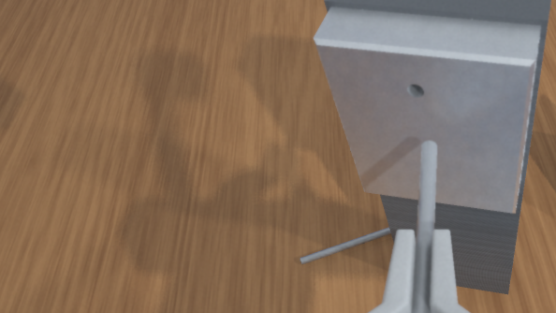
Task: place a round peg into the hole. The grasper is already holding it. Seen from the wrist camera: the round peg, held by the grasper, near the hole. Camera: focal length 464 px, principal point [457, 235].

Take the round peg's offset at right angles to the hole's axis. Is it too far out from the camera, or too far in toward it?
Too far out from the camera, 12 mm.
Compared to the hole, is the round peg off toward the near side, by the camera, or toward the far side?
Toward the far side, 12 mm.
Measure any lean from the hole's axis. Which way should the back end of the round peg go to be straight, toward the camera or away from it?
Away from the camera, by 6°.
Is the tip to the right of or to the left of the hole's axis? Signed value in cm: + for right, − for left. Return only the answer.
0.9
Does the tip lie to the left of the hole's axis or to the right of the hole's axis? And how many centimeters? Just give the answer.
right, 0.9 cm
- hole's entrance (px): [415, 91]
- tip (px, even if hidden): [429, 145]
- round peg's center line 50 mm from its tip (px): [422, 288]
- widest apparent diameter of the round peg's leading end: 12 px
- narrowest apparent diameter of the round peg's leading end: 8 px
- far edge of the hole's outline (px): [414, 96]
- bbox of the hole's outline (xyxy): [407, 84, 424, 97]
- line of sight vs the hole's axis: 44°
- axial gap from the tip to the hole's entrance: 0.8 cm
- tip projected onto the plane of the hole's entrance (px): [435, 127]
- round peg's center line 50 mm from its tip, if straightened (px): [385, 289]
